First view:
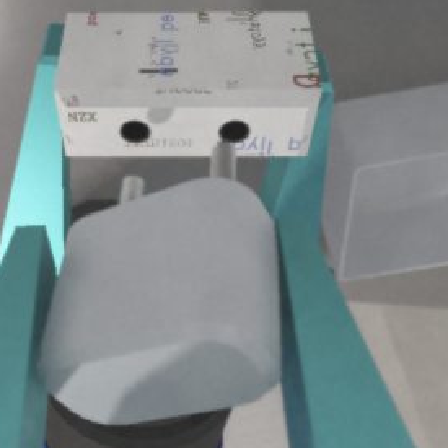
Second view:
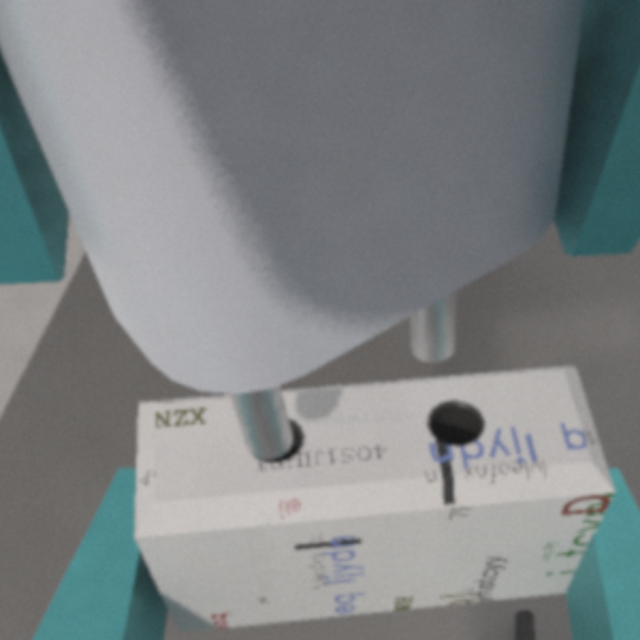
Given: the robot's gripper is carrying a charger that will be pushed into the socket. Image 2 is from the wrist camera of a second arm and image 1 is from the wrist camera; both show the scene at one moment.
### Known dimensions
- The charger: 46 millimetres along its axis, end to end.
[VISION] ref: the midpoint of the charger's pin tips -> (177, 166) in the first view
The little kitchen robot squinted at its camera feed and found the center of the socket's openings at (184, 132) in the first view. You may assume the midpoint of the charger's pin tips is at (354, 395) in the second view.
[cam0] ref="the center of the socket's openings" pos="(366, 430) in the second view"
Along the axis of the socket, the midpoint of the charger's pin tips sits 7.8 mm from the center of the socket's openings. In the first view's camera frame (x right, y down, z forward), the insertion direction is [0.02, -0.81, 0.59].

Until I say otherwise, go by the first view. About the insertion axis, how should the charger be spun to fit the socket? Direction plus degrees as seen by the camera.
CW 29°
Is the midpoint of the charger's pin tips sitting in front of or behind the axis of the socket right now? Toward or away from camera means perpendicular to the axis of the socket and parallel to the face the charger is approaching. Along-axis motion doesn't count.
Behind
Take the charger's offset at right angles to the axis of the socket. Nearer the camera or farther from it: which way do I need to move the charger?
Nearer the camera.
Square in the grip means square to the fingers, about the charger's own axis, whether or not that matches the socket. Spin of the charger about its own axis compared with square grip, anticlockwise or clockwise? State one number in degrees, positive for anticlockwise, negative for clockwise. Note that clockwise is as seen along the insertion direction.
28
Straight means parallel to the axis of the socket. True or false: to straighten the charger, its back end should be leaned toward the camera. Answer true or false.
false
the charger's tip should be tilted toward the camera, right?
yes
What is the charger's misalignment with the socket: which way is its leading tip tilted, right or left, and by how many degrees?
Right, 4 degrees
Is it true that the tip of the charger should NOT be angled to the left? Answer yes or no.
no
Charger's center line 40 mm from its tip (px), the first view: (157, 350)
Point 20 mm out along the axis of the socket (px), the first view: (185, 211)
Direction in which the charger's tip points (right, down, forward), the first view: [0.10, -0.77, 0.63]
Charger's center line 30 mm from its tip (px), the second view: (315, 89)
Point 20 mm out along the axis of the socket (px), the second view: (367, 288)
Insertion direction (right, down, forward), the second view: [-0.01, 0.51, 0.86]
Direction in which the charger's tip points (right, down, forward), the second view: [0.07, 0.55, 0.83]
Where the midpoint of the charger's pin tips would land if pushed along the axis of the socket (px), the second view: (354, 443)
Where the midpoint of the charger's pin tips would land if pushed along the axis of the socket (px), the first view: (177, 137)
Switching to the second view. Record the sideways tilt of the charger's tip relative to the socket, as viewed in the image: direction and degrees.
Right, 5°
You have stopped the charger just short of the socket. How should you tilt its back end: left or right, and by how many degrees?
Right, 5°
